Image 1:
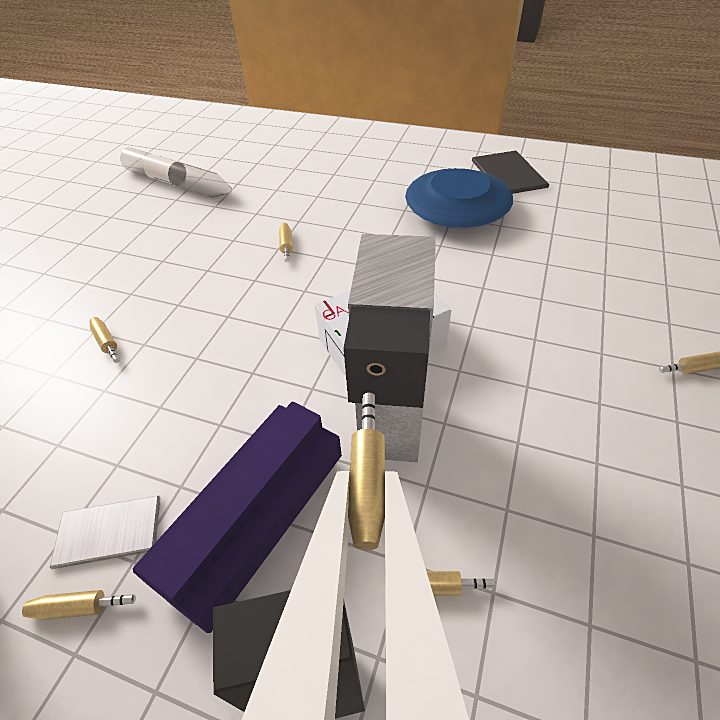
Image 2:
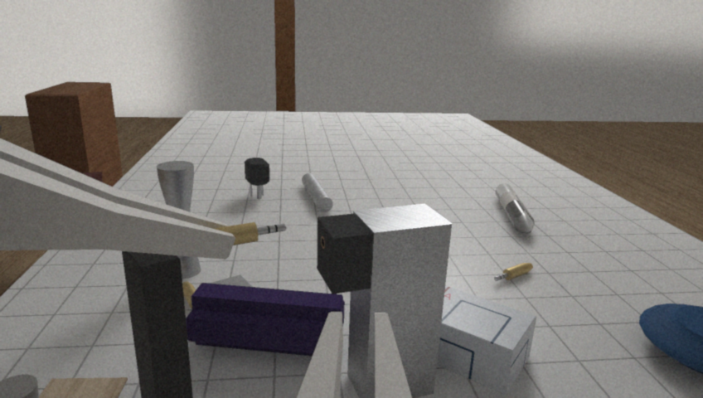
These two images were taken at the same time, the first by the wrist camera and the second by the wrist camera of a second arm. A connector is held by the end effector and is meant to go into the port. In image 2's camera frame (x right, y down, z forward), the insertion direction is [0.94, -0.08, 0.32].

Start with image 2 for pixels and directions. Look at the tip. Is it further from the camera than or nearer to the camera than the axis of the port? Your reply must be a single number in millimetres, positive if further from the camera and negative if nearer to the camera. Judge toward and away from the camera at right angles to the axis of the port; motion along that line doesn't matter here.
-3.9
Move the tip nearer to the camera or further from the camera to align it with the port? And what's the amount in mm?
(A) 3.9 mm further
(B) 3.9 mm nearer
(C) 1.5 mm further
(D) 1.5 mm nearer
A
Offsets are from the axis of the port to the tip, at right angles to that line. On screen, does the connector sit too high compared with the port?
Yes
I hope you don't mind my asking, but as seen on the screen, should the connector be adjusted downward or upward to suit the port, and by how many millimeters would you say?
Downward, 9.1 mm
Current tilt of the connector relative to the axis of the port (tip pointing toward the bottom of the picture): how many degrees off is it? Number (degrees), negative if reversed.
-3.3
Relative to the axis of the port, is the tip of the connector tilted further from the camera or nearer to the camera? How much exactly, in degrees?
4.1 degrees further
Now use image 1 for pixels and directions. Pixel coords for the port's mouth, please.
(376, 369)
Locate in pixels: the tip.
(368, 395)
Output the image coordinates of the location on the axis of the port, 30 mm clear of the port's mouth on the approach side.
(366, 449)
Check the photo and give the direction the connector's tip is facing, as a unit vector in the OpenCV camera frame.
[0.03, -0.77, 0.64]
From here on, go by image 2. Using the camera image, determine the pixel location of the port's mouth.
(322, 242)
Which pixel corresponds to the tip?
(285, 226)
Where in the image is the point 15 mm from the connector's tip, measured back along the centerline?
(253, 232)
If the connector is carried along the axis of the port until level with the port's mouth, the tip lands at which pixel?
(323, 223)
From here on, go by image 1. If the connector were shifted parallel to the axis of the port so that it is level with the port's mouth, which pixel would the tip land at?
(375, 348)
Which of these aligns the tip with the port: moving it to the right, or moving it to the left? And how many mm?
1.2 mm right
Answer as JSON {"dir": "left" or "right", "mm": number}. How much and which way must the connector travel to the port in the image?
{"dir": "right", "mm": 1.2}
